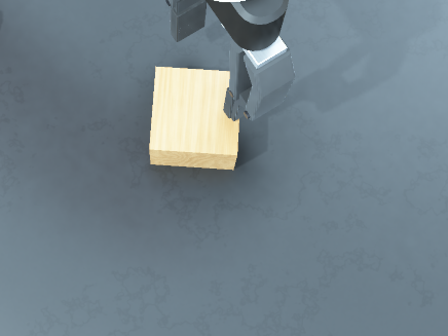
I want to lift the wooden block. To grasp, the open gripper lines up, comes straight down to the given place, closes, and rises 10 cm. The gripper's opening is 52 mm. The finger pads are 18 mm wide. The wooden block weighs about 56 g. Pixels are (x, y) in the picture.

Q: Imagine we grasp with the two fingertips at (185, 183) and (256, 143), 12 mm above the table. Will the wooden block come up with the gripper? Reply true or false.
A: false
